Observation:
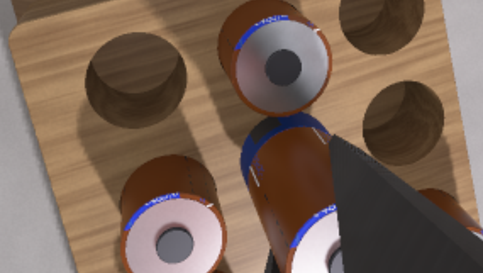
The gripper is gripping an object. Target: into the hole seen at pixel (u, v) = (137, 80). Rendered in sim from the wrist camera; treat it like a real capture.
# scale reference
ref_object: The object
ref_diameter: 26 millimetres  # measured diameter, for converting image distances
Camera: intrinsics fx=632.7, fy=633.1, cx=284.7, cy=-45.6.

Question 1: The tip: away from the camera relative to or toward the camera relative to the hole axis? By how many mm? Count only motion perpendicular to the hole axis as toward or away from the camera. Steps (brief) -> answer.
Tip at (286, 156), hole at (137, 80)
Gap along the axis ≈ 8.8 mm
Pushed straight in, it lands at (279, 142)
Its miss has a component of 109.4 px away from the camera
Scale that way ≈ 3.4 px/mm
Offset = 109.4 / 3.4 = 32.2 mm
Answer: away, 32.2 mm
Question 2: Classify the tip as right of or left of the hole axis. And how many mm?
right, 30.9 mm
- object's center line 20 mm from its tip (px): (306, 191)
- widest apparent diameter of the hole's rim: 103 px
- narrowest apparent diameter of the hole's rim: 95 px
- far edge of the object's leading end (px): (300, 197)
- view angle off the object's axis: 28°
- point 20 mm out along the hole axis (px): (138, 107)
